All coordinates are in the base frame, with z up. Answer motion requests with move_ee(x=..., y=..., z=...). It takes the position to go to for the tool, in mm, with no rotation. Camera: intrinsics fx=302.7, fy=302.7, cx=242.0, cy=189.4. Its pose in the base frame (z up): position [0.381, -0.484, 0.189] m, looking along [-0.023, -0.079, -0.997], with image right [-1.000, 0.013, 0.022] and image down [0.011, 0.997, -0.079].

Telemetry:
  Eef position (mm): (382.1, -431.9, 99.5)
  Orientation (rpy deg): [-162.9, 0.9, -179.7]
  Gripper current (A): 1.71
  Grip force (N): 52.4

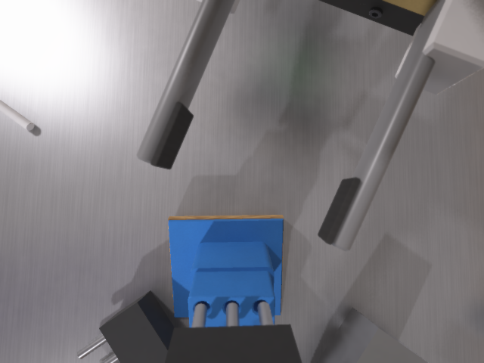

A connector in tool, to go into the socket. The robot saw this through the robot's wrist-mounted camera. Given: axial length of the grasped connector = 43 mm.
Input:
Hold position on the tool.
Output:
move_ee(x=382.1, y=-431.9, z=99.5)
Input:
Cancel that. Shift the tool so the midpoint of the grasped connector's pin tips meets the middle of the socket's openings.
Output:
move_ee(x=382.5, y=-429.6, z=91.7)
